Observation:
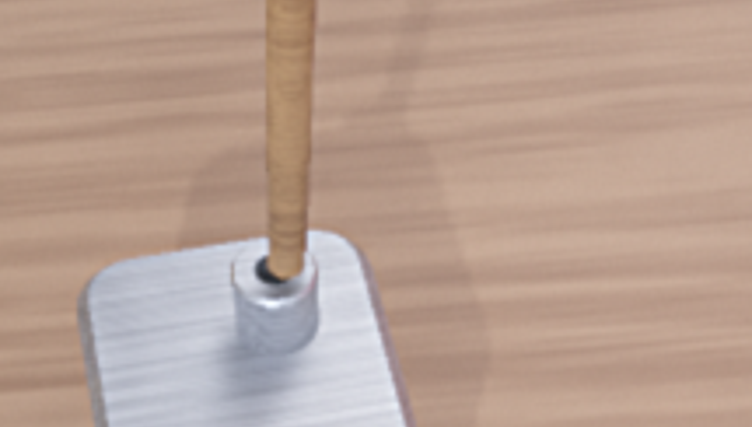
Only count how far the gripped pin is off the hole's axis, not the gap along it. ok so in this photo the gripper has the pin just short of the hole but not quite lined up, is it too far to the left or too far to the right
too far to the right

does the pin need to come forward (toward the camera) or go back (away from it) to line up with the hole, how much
back, 0.8 mm

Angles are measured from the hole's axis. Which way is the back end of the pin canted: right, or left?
It's canted right.

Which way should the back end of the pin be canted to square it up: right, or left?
It should be canted left.

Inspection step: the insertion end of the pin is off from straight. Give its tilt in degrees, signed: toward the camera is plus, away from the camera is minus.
-7°

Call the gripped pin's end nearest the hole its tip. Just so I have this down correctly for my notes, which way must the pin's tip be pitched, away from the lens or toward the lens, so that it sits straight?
Toward
